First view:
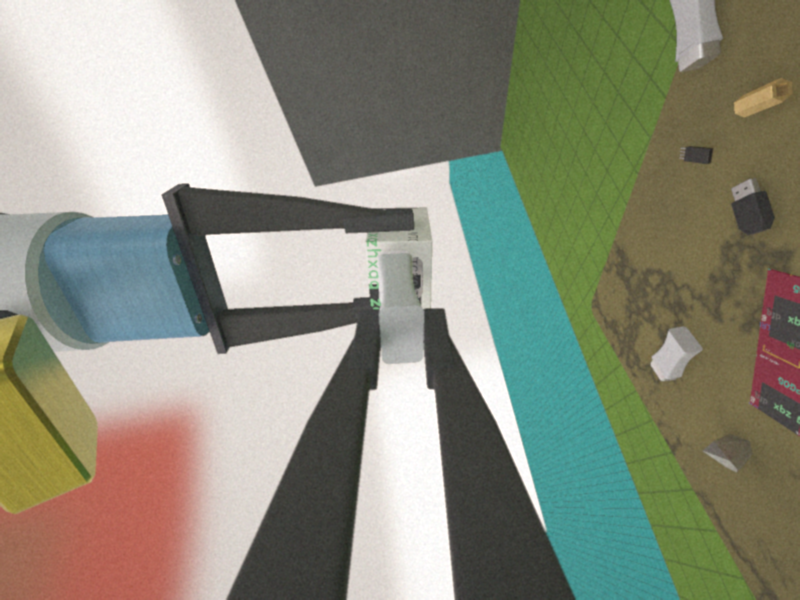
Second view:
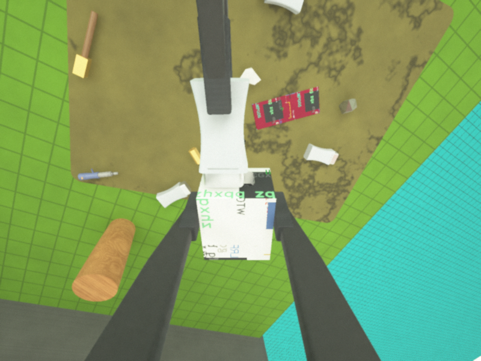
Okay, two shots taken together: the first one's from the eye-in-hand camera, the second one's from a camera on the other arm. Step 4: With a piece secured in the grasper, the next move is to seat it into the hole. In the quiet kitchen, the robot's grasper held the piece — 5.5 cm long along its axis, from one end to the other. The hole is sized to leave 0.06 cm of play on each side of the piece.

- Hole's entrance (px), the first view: (406, 278)
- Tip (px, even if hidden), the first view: (394, 270)
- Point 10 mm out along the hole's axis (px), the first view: (406, 288)
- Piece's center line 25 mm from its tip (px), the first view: (397, 296)
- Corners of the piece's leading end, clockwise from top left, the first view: (378, 251), (409, 249), (409, 288), (380, 289)
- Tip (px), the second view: (224, 181)
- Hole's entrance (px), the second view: (234, 178)
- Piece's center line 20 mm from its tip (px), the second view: (223, 148)
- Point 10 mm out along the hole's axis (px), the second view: (234, 163)
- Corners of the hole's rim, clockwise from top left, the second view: (216, 171), (253, 171), (254, 186), (214, 186)
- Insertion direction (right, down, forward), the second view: [0.00, 0.84, 0.55]
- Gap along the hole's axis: 1.7 mm
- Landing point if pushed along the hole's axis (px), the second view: (224, 183)
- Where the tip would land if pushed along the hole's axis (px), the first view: (394, 268)

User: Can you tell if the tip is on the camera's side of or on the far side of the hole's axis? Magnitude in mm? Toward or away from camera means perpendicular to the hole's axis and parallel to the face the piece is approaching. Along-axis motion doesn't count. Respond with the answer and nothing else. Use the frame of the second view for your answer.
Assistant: 5.5 mm to the camera's side

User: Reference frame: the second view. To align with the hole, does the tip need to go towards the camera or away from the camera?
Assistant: Away

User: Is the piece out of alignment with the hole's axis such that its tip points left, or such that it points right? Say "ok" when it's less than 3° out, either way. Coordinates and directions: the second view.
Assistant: ok

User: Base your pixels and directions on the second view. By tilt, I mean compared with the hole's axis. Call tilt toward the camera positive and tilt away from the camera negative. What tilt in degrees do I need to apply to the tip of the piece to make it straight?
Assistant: -4°

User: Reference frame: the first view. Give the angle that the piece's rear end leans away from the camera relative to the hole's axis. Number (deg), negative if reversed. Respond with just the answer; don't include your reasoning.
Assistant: 0
